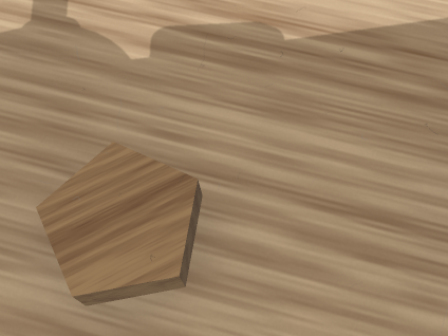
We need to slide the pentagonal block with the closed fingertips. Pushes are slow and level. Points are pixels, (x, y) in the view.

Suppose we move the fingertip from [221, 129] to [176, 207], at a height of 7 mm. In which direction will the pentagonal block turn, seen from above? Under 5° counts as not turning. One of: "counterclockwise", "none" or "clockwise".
clockwise
